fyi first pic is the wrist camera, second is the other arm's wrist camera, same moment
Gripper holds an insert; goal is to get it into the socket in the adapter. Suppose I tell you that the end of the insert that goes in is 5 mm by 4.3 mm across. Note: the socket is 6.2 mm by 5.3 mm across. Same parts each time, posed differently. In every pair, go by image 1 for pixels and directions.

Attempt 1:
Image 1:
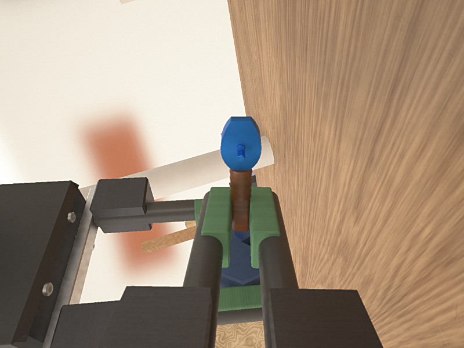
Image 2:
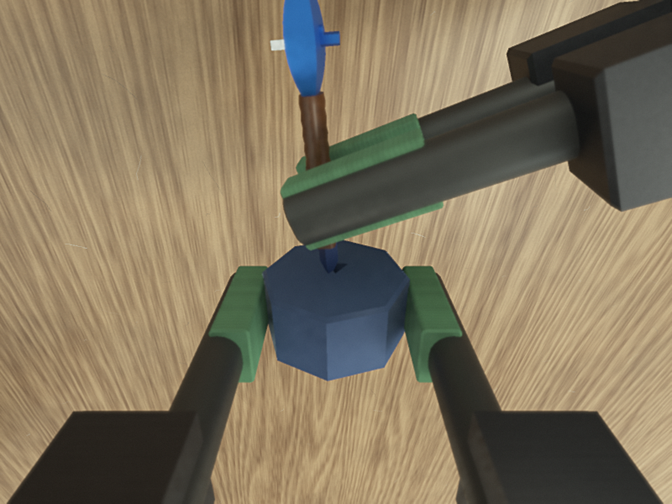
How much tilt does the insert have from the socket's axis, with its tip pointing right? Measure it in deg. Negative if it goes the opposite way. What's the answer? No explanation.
-1
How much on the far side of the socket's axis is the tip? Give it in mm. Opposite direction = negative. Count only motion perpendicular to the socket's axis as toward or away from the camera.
1.6
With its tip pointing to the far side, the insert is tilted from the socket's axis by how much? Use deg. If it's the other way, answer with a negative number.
-4
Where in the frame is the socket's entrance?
x=248, y=241
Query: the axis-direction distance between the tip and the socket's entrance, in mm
0.7

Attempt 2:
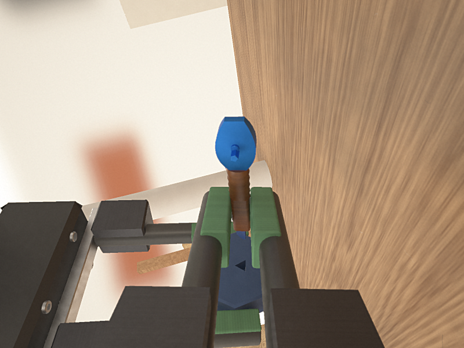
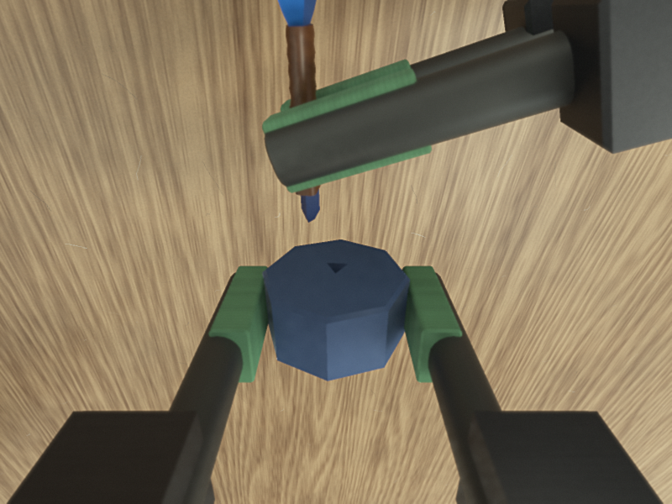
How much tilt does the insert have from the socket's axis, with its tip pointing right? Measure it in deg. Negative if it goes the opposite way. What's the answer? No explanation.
3
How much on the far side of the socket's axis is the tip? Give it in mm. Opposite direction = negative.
7.1
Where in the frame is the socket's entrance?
x=242, y=265
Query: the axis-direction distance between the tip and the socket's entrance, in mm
13.7
